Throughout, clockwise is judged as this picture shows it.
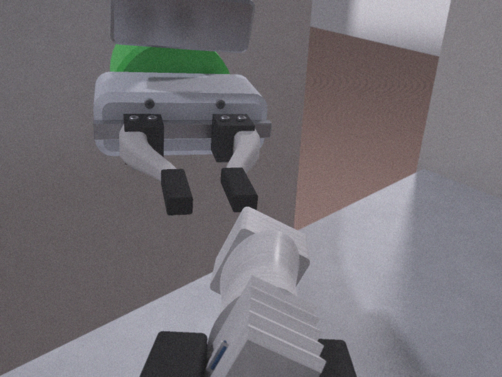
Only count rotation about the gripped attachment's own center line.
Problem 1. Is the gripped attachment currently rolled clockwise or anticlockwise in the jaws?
clockwise

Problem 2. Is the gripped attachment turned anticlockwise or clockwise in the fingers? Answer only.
clockwise
